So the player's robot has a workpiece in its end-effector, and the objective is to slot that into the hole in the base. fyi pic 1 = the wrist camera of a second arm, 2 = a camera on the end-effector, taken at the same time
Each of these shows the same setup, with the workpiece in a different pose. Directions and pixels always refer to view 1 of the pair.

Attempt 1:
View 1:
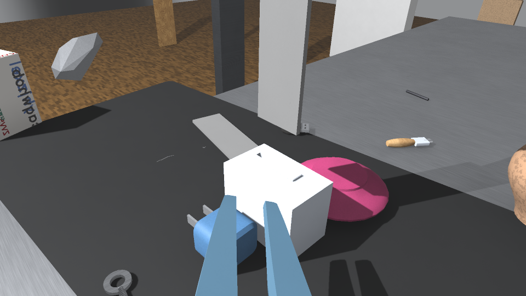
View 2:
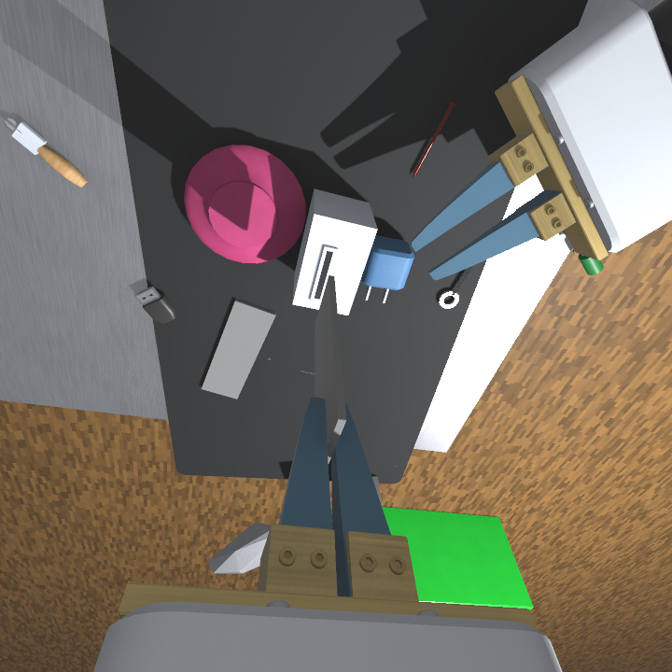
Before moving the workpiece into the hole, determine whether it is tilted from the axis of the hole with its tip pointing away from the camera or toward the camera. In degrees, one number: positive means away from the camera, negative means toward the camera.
0

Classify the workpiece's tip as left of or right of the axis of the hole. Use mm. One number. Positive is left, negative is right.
0.0

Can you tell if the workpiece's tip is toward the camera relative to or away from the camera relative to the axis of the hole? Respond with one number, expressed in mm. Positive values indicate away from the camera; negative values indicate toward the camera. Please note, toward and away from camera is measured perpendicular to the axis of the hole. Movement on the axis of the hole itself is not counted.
0.0

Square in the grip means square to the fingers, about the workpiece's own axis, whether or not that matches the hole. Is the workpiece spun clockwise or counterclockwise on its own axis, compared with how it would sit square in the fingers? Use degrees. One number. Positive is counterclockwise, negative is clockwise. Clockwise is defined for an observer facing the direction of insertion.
0

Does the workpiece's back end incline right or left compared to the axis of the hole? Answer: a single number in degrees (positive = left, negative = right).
0
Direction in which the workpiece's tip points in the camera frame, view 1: [-0.01, 0.86, 0.52]

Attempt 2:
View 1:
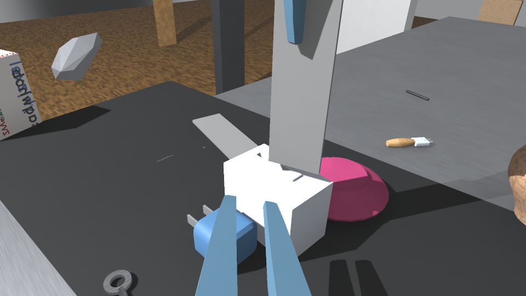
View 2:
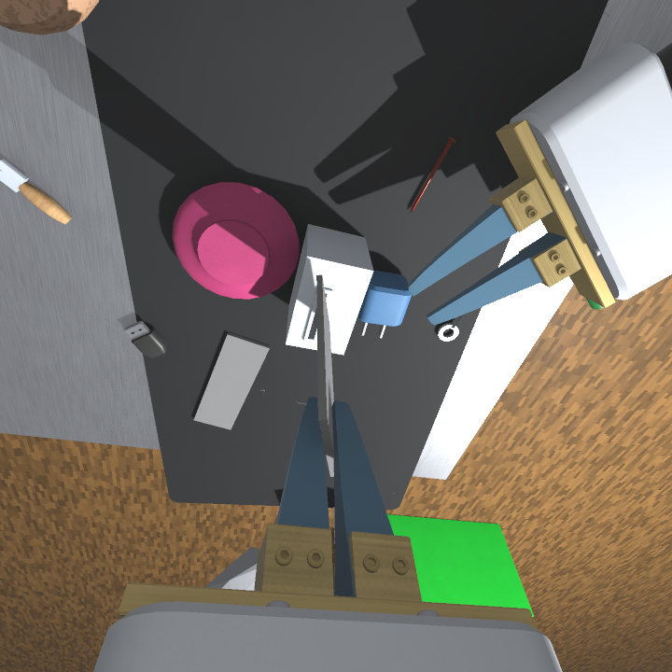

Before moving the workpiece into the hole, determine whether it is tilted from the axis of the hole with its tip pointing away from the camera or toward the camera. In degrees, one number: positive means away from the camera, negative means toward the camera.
0

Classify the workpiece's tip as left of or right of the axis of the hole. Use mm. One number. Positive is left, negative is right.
-11.1

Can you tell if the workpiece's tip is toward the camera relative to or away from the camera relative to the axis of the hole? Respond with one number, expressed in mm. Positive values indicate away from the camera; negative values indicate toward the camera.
-9.6

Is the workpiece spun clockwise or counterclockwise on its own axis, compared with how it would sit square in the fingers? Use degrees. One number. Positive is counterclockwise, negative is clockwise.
21

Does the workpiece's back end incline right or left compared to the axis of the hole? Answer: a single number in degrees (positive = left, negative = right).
0
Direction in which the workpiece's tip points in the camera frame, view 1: [-0.01, 0.86, 0.52]

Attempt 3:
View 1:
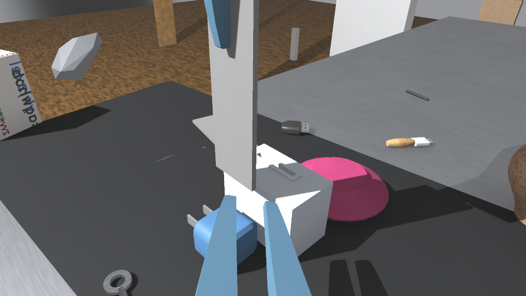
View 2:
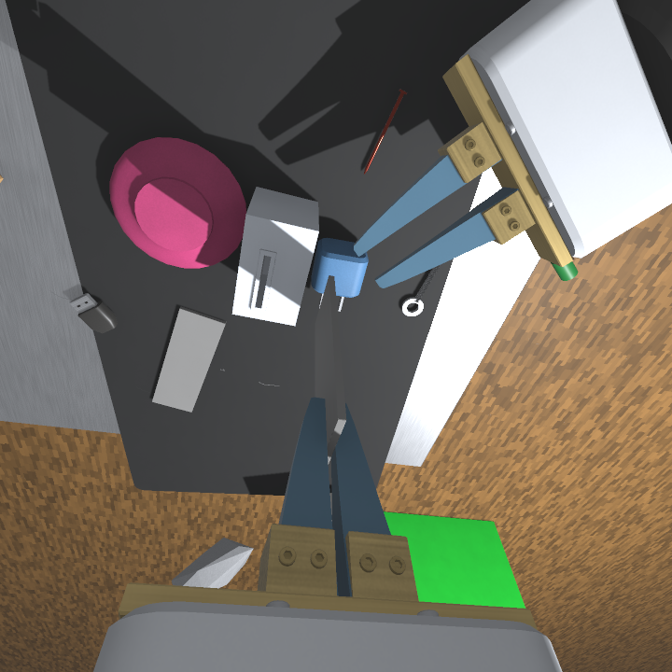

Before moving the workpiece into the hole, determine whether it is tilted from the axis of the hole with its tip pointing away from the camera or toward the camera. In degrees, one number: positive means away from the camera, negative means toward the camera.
0

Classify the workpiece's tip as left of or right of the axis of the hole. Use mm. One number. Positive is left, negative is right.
24.2

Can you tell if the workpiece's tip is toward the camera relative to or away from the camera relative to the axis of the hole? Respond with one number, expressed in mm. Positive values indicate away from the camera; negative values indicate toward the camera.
-23.4

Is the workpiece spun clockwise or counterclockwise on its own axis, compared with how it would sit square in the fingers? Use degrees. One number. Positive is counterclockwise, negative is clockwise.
0

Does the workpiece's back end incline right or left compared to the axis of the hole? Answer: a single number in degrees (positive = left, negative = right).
0
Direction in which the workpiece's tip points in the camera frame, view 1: [-0.01, 0.86, 0.52]

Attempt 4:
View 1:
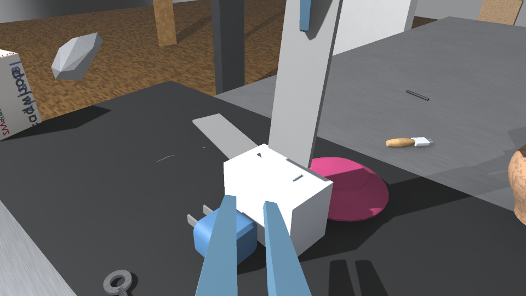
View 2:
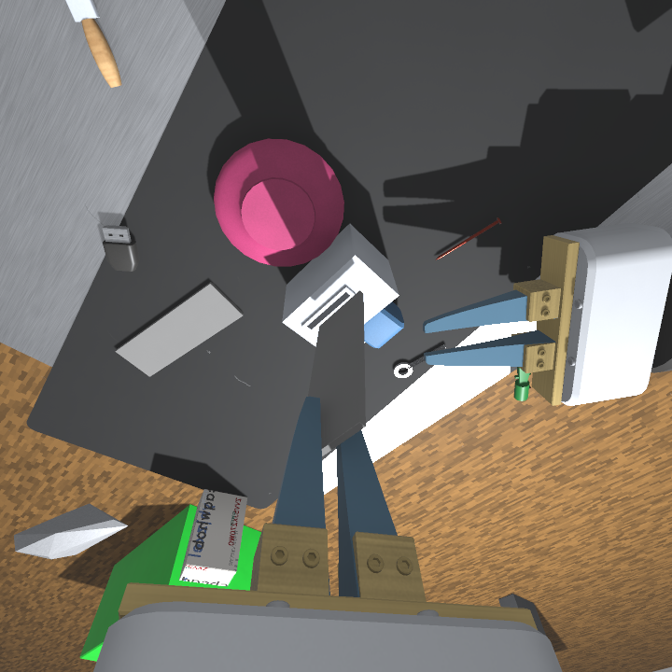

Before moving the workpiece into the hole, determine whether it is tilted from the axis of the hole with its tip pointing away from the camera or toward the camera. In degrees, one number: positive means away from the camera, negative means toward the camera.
-5

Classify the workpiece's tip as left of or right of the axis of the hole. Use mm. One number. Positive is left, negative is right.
-7.5

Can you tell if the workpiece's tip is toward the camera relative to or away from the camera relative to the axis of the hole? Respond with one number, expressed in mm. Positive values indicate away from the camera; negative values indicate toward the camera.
-6.4

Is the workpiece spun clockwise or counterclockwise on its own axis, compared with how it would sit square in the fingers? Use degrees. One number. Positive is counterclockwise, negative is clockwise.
-29

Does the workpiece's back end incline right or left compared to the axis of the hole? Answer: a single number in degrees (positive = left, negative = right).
-4
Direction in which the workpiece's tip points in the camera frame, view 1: [-0.10, 0.89, 0.44]
